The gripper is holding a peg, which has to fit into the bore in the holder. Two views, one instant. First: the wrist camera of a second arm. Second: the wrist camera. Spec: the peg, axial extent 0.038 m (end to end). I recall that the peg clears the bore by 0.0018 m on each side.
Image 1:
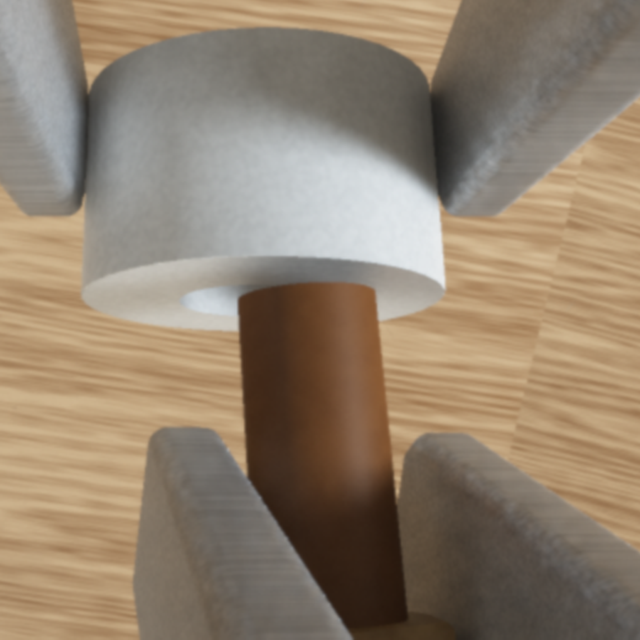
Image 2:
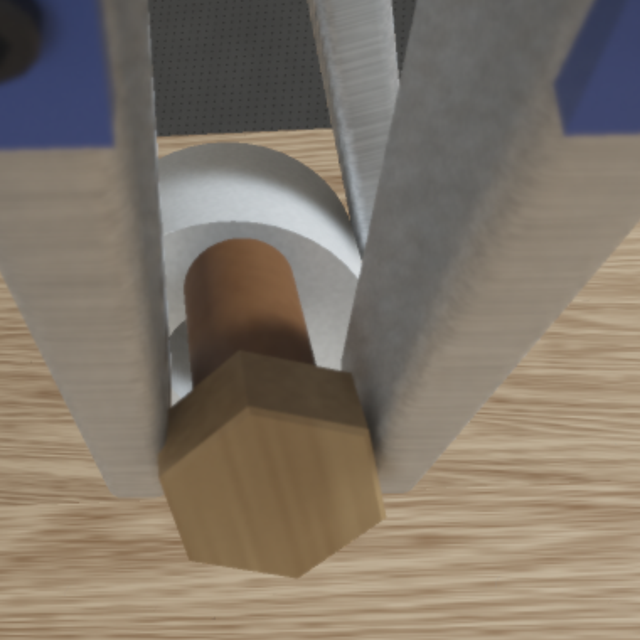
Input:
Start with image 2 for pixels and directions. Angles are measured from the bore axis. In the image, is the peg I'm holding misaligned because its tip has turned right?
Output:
No
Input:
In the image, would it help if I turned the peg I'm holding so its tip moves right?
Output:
Yes
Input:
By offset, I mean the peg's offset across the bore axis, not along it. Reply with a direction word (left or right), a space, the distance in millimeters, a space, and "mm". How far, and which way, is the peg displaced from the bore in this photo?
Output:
right 2.0 mm
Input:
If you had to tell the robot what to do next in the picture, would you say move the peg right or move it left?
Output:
I'd say move it left.
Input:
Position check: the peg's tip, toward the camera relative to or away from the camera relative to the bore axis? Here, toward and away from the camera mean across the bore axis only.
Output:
toward
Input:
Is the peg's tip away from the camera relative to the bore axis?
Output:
no
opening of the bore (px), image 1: (257, 301)
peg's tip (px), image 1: (306, 296)
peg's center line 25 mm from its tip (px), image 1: (327, 574)
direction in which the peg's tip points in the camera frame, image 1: [-0.05, -0.94, 0.33]
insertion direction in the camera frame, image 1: [0.00, -0.94, 0.33]
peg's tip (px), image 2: (238, 287)
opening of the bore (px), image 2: (227, 361)
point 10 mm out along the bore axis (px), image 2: (230, 408)
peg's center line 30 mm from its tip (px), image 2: (265, 443)
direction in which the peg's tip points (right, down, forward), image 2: [-0.03, -0.60, 0.80]
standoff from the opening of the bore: 1.9 mm
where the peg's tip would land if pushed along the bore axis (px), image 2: (238, 279)
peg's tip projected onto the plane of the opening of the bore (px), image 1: (305, 277)
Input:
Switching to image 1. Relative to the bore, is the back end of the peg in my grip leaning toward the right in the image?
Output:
Yes
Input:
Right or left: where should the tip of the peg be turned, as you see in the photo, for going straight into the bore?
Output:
right
